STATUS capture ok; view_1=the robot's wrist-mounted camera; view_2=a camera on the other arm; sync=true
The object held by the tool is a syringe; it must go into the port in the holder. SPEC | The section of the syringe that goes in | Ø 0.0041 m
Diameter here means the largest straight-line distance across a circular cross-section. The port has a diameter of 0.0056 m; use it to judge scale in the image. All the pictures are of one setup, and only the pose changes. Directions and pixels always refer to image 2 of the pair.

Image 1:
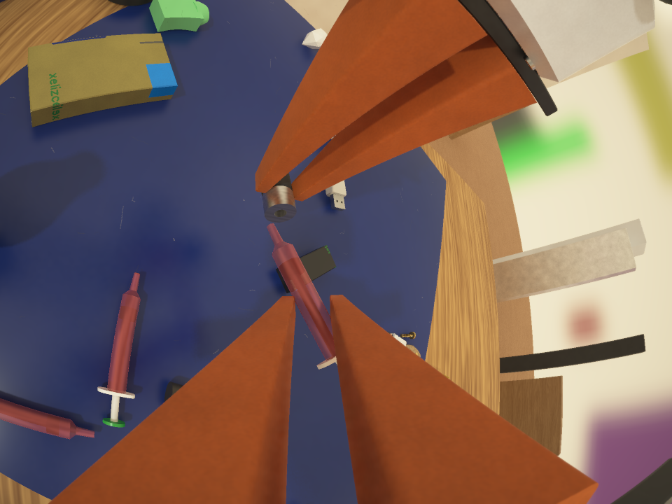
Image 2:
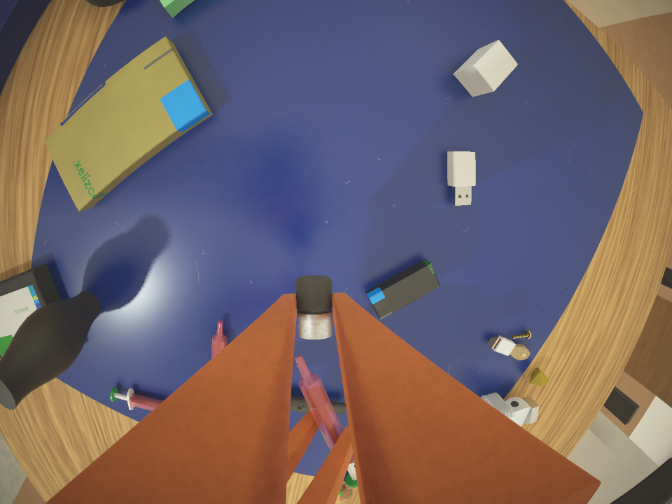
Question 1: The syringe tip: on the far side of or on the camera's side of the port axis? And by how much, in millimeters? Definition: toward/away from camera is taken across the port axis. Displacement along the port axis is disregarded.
Camera's side, 2 mm
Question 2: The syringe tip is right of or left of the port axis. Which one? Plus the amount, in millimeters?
Left, 7 mm
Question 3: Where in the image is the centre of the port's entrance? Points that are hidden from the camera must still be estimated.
(315, 334)
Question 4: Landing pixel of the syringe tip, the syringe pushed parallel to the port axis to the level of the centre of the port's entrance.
(297, 335)
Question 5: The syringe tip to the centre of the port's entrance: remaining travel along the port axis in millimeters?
9 mm

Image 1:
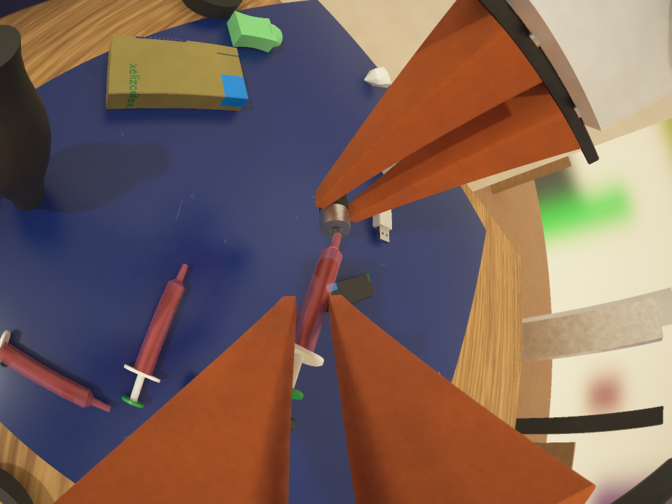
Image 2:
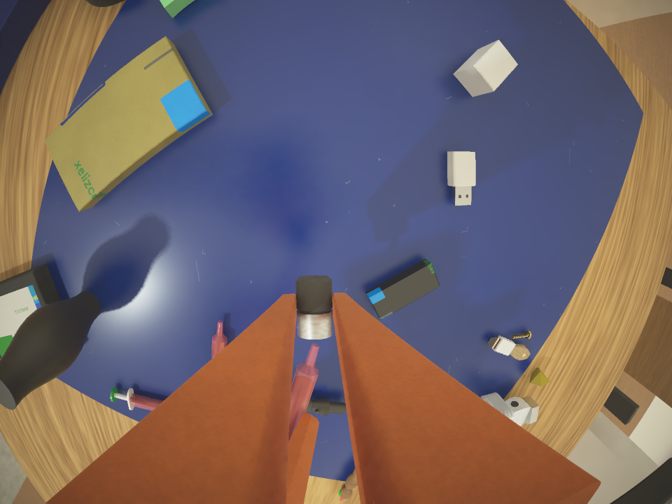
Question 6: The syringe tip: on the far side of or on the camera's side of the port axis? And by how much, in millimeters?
Camera's side, 2 mm
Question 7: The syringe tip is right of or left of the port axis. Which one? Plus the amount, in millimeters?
0 mm
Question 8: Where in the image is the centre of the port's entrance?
(315, 334)
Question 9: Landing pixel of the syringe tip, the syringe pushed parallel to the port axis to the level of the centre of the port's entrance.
(315, 335)
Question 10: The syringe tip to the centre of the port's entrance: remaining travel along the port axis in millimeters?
4 mm

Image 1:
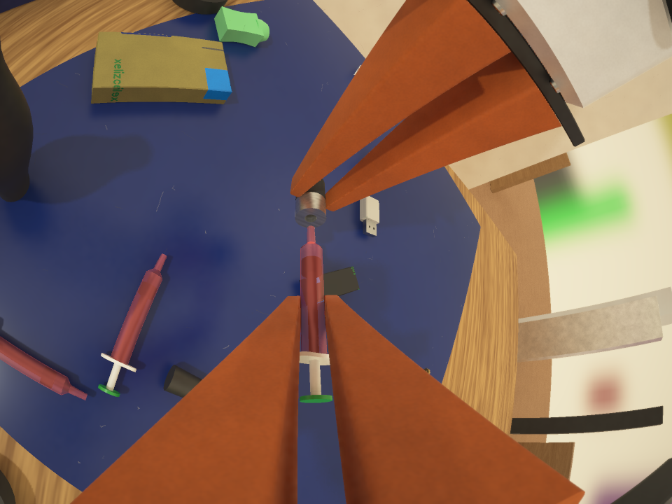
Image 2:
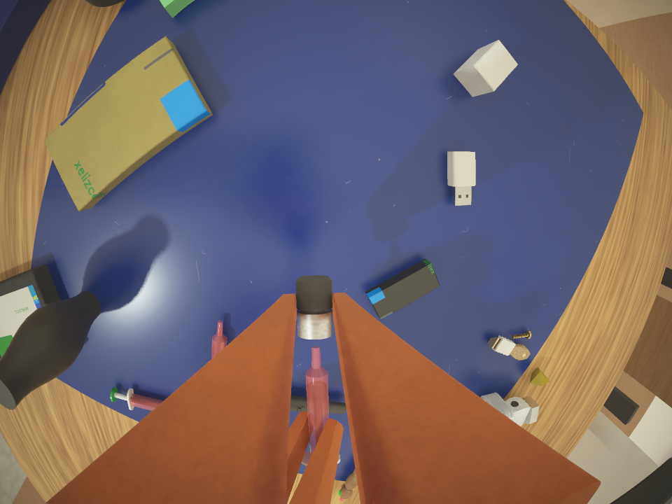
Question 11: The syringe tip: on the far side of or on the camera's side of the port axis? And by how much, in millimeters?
0 mm
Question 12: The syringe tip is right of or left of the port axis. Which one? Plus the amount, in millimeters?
0 mm
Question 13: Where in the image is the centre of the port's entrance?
(315, 334)
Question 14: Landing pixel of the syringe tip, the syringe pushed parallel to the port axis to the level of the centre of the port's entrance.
(315, 334)
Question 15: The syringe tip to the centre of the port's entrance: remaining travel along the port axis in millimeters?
6 mm

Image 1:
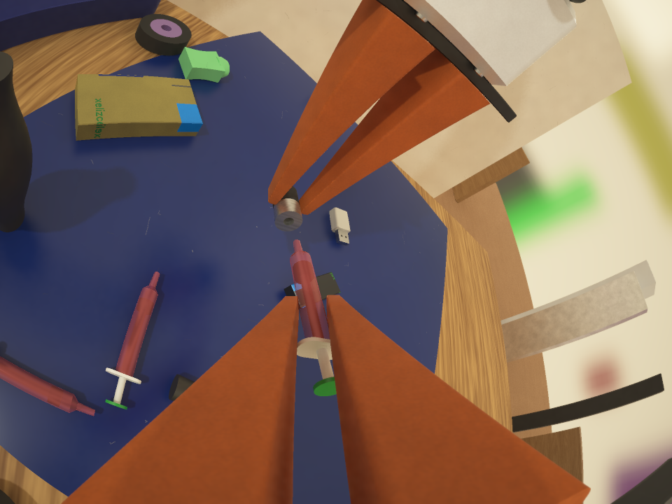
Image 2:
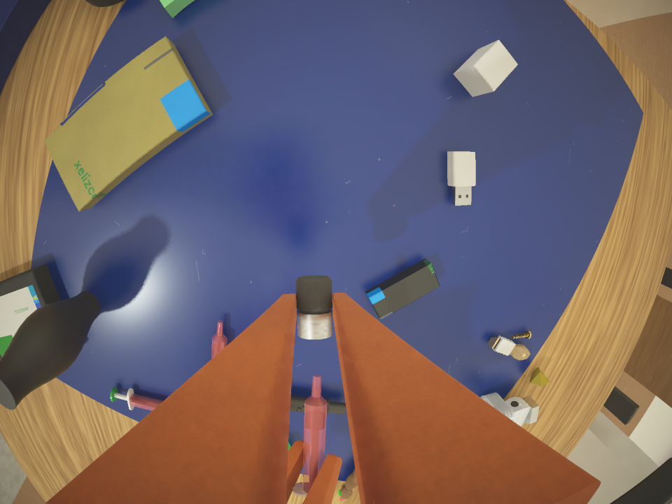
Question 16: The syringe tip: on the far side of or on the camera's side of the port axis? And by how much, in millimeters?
Camera's side, 3 mm
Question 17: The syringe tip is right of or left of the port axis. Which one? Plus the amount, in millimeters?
0 mm
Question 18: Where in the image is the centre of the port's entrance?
(315, 334)
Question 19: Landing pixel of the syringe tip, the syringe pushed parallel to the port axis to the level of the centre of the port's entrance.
(315, 336)
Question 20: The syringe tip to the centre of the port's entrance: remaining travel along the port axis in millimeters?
18 mm

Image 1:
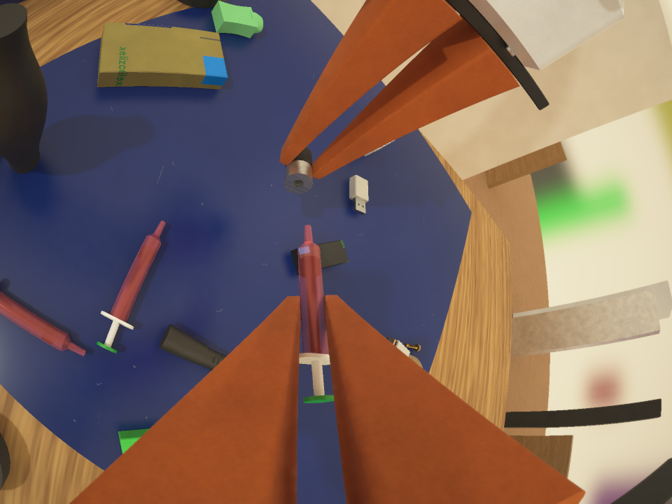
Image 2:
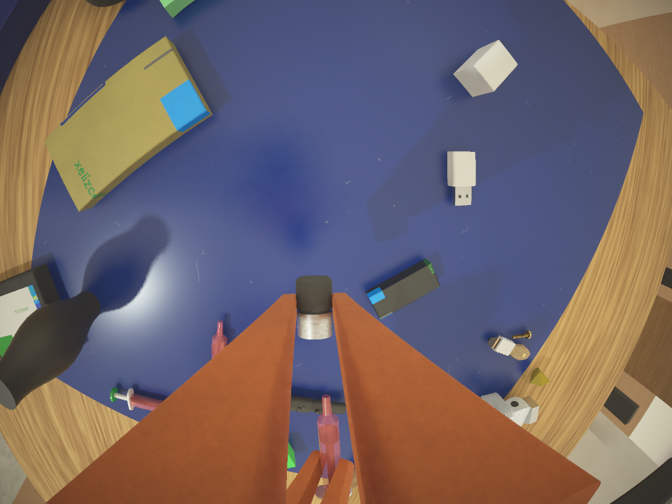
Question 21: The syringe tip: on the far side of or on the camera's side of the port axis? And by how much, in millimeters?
Camera's side, 2 mm
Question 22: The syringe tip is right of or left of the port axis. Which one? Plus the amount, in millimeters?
Right, 4 mm
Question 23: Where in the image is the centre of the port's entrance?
(315, 334)
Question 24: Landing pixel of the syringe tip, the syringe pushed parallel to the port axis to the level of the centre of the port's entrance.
(324, 335)
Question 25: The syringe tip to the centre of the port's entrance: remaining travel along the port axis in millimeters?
28 mm

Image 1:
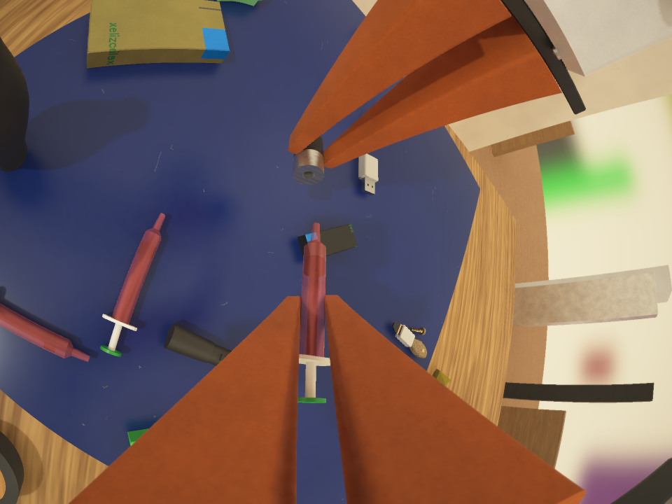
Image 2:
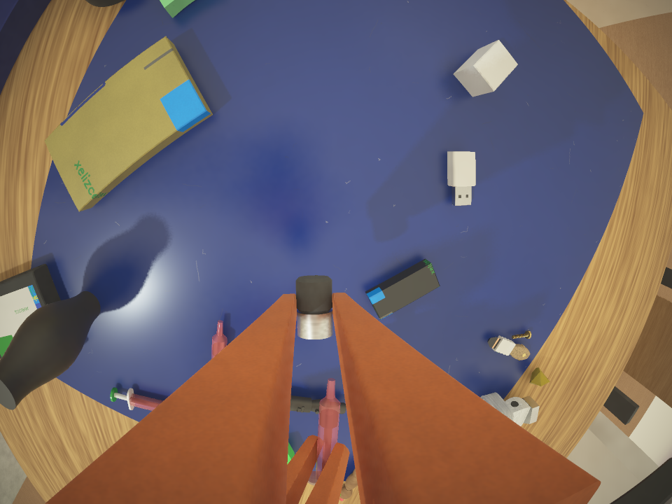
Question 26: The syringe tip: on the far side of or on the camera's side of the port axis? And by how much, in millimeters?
Far side, 4 mm
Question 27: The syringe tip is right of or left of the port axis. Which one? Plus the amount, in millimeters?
Right, 6 mm
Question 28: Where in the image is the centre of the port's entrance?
(315, 334)
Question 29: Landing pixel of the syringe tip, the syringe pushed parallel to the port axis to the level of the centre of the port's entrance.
(330, 330)
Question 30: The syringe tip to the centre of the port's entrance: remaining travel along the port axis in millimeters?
23 mm
